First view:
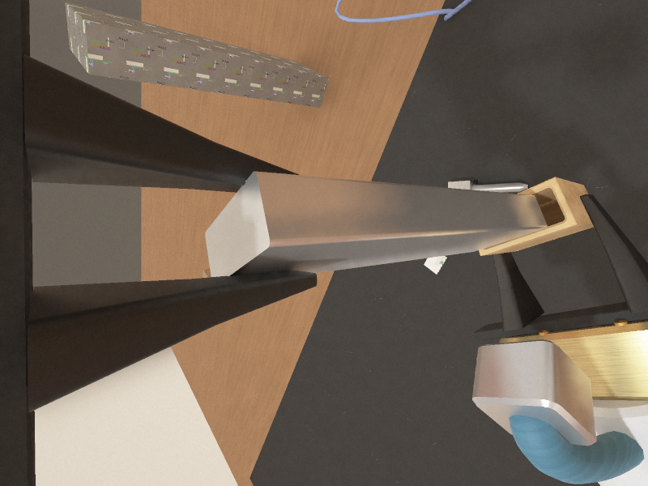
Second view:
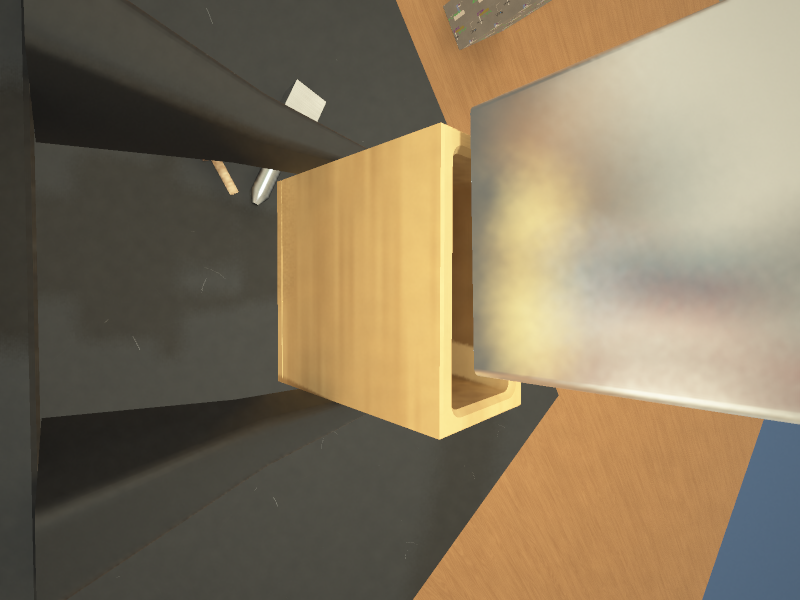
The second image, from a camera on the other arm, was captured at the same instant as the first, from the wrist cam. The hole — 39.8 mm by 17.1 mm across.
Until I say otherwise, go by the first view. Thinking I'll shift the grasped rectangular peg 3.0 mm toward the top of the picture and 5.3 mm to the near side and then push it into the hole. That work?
No. Tilt the grasped rectangular peg's rear end 2.1° to the near side, pivoting on its tip. Then make that move, and guide it straight in.
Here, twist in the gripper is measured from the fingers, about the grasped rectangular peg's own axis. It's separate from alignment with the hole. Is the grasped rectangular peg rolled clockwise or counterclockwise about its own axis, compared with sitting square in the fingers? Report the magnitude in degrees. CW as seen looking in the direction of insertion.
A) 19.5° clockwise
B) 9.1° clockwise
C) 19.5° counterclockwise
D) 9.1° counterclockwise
C
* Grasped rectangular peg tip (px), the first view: (500, 225)
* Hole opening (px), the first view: (514, 219)
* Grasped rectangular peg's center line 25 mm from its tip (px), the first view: (474, 226)
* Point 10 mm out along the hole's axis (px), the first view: (505, 219)
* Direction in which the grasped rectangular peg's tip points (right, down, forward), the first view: [0.79, -0.04, 0.61]
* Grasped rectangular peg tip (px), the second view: (503, 244)
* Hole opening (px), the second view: (487, 282)
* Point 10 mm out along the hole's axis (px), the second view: (545, 282)
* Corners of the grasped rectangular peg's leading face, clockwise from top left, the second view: (470, 103), (527, 136), (531, 363), (474, 377)
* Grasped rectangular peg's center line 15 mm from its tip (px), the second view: (602, 232)
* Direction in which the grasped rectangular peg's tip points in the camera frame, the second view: [-0.71, 0.02, 0.70]
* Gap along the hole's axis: 3.3 mm
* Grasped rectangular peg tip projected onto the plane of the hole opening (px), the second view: (485, 246)
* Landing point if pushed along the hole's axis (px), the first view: (503, 225)
